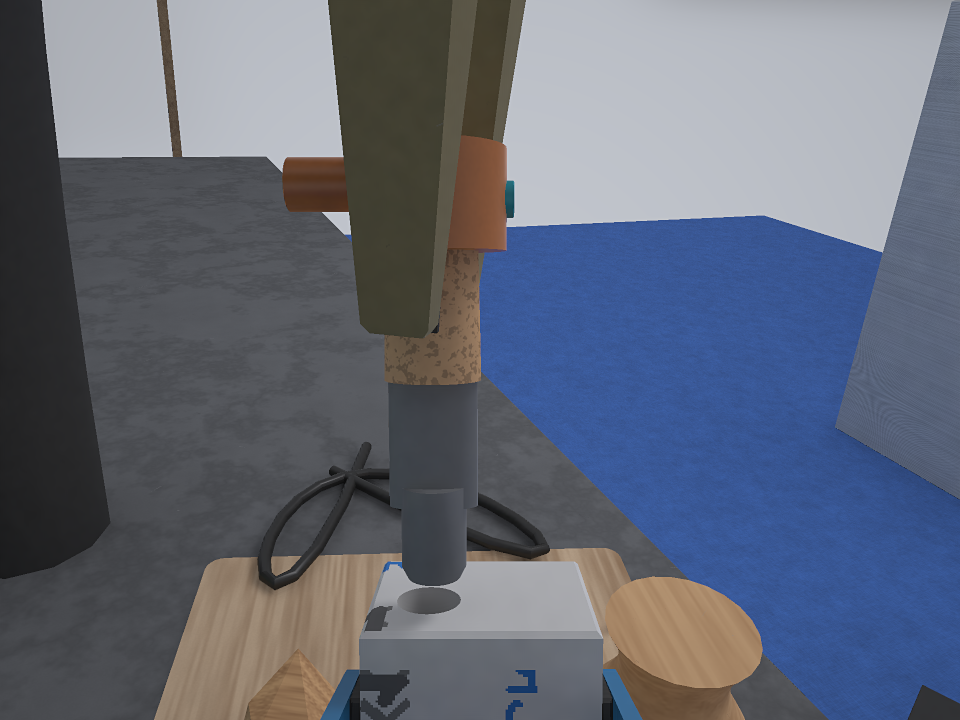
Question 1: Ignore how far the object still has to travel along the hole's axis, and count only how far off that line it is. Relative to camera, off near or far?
Near
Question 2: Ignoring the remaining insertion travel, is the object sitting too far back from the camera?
No.
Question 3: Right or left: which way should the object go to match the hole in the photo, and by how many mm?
Left, 0.8 mm
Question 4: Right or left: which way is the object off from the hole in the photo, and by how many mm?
Right, 0.8 mm
